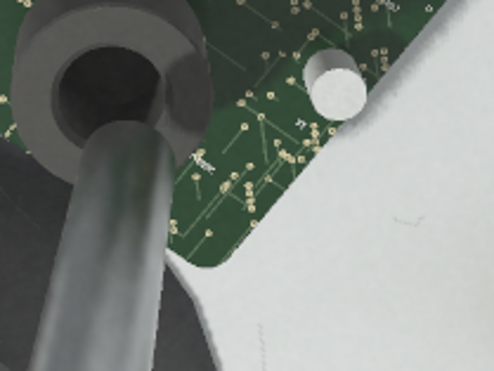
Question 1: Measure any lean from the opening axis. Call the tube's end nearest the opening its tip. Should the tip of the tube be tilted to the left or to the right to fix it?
The tip should be tilted to the left.
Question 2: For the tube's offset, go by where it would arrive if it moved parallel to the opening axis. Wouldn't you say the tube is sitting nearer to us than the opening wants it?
No
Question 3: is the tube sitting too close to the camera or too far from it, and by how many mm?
too far from the camera, 3.5 mm
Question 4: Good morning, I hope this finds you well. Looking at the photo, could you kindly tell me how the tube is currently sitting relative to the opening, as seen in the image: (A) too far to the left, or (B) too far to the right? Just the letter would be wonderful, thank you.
B
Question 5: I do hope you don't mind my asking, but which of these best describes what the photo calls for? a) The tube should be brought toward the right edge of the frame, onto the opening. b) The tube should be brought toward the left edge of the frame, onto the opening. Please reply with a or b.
b
